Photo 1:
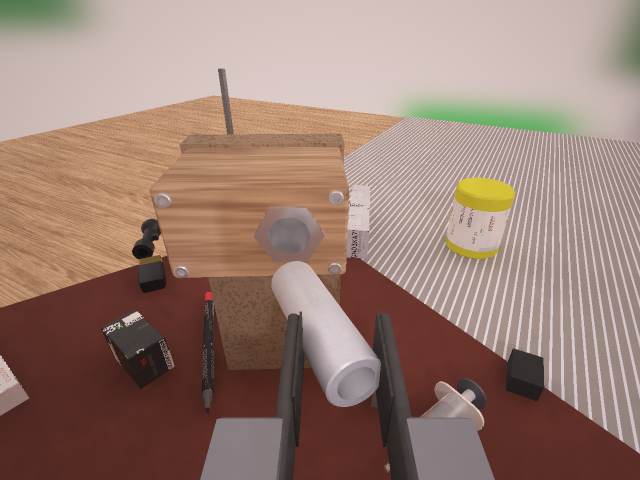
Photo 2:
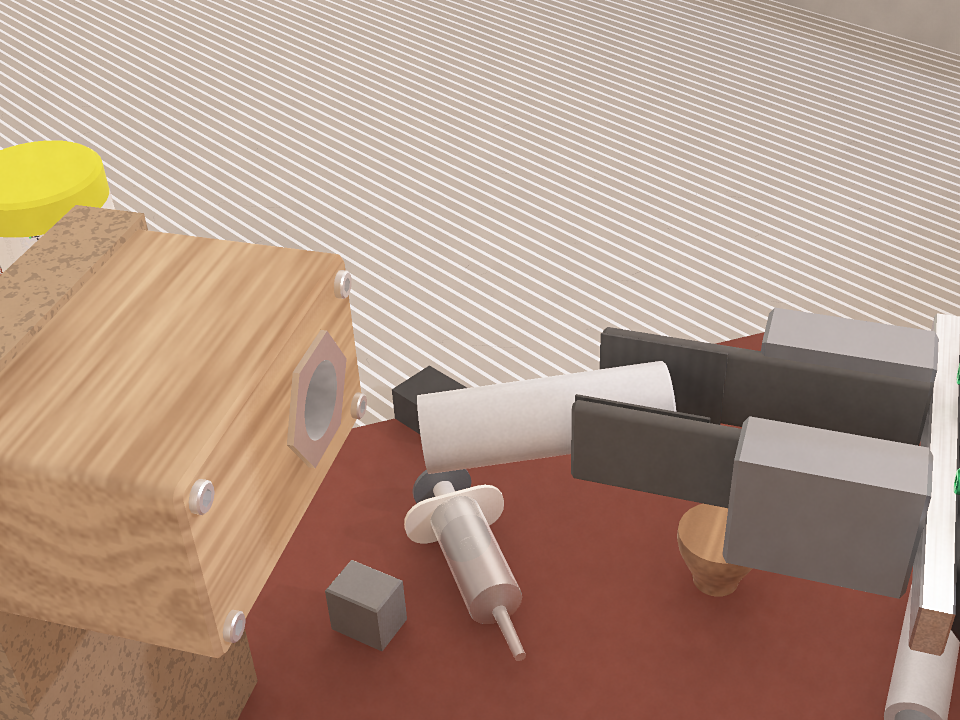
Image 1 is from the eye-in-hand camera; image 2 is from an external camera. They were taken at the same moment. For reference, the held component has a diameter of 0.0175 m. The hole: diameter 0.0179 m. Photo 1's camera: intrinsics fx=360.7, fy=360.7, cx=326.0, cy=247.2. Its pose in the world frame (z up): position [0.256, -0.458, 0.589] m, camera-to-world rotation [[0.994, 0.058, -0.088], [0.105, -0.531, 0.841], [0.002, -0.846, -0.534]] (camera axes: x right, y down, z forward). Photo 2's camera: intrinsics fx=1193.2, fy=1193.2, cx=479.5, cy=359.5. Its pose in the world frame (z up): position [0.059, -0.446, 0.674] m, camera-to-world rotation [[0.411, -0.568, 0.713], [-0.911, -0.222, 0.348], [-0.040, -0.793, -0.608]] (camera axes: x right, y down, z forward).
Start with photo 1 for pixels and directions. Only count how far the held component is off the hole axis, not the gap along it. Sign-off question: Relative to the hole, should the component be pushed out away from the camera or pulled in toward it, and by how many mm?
In toward the camera, 7.0 mm
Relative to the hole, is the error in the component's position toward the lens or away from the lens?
Away from the lens
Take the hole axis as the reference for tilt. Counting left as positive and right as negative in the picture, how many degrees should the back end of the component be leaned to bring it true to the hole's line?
20°
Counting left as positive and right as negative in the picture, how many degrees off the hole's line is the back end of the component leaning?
-20°
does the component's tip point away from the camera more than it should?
yes
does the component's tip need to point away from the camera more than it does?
no
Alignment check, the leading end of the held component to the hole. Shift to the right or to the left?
Left
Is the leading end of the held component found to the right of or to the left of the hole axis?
Right
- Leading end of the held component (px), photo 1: (293, 281)
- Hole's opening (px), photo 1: (289, 236)
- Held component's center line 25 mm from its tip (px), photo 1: (316, 318)
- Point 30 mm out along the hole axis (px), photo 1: (285, 278)
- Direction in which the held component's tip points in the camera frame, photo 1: [-0.39, -0.43, 0.82]
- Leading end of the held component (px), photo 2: (423, 434)
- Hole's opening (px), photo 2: (321, 400)
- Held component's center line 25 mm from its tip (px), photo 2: (535, 418)
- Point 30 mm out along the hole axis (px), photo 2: (451, 420)
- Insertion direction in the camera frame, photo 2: [-0.96, -0.14, 0.24]
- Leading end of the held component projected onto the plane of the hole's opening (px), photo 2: (328, 419)
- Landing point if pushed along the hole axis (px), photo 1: (295, 250)
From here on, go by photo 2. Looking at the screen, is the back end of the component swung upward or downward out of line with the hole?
upward
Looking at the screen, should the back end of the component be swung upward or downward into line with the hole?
downward
